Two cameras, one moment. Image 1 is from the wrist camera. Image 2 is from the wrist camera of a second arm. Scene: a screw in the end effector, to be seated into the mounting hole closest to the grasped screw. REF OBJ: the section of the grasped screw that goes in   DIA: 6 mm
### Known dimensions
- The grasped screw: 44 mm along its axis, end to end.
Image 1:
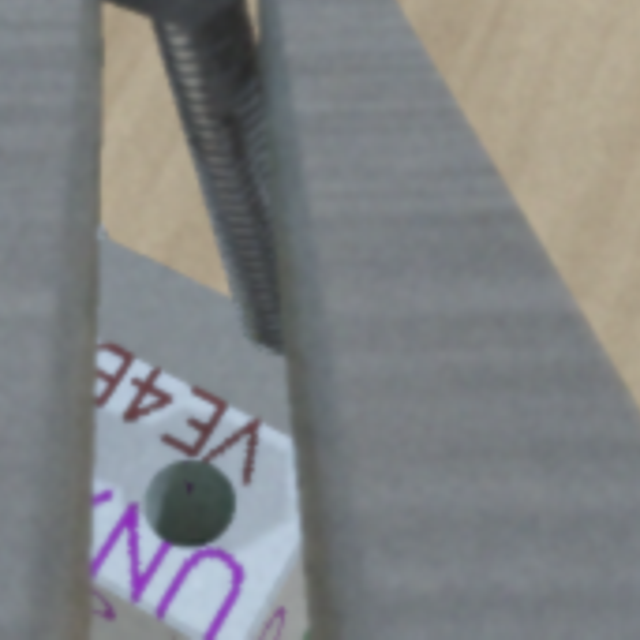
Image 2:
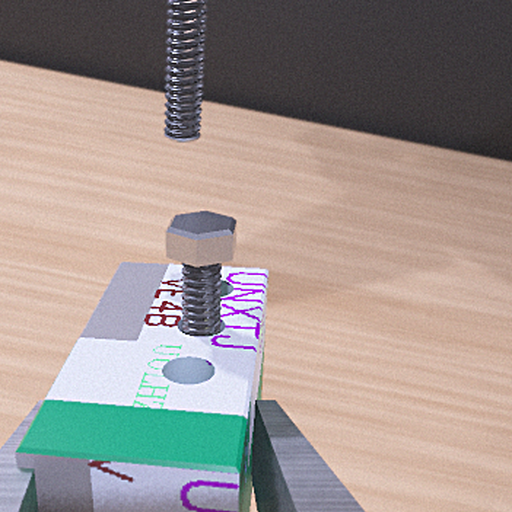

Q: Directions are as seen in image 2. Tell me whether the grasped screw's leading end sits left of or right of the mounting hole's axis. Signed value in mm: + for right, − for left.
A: -4.8
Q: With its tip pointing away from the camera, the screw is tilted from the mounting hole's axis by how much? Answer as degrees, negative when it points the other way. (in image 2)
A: 4.7
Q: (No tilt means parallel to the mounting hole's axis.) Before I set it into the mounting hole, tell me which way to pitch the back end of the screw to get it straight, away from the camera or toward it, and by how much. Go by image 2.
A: Away from the camera by 4.7°
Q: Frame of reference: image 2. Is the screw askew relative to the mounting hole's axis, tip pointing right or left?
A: left
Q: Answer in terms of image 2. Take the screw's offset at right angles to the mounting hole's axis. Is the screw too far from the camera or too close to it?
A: Too far from the camera, by 7.0 mm.
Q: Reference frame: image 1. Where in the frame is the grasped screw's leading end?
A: (282, 319)
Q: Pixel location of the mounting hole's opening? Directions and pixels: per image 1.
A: (189, 503)
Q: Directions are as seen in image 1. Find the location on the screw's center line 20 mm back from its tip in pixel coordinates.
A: (237, 155)
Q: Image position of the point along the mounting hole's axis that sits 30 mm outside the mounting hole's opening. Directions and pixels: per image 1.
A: (155, 291)
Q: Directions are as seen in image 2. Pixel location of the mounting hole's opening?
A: (211, 288)
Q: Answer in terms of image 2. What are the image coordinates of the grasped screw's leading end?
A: (182, 136)
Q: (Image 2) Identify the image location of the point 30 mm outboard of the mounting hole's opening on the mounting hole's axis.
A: (213, 101)
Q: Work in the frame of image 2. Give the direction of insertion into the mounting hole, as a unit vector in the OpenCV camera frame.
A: [0.03, 0.86, 0.50]
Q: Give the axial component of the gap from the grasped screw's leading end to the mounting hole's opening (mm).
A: 23.2
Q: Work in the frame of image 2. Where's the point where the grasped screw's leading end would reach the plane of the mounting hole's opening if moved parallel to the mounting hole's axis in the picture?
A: (183, 270)
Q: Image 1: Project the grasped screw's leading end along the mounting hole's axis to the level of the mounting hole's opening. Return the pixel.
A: (295, 479)
